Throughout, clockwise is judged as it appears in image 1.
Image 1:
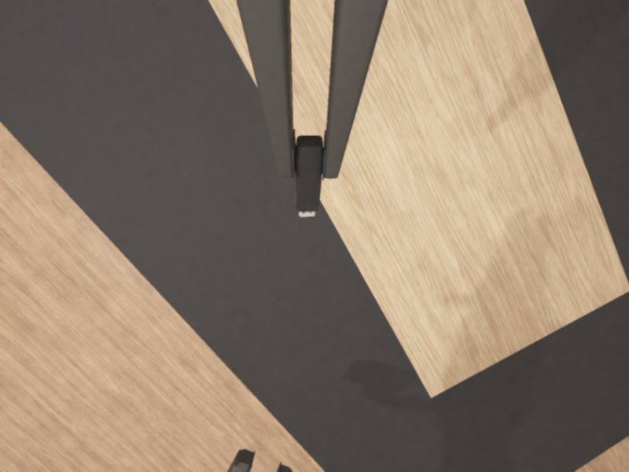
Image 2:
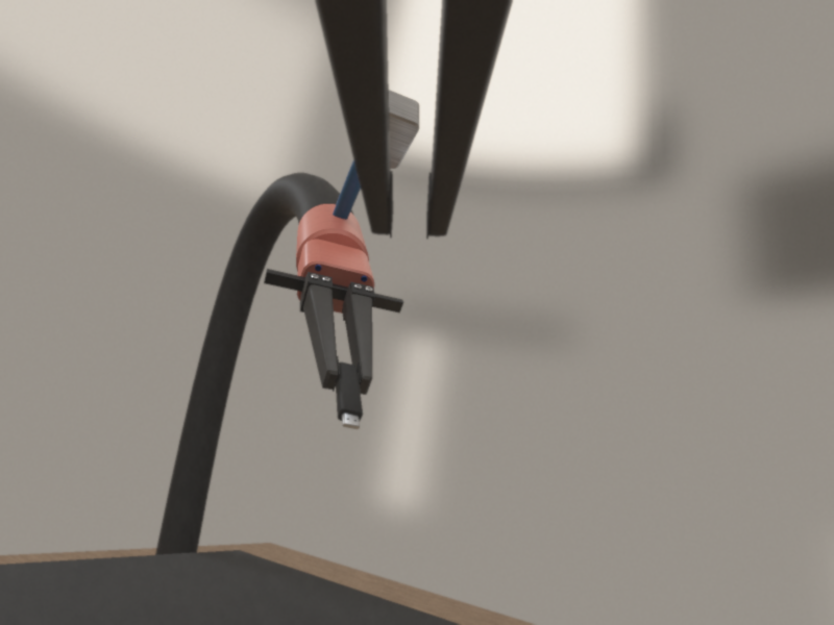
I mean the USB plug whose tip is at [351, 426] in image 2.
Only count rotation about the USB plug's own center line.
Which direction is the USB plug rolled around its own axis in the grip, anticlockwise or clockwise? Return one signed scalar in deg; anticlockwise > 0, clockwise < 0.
+4
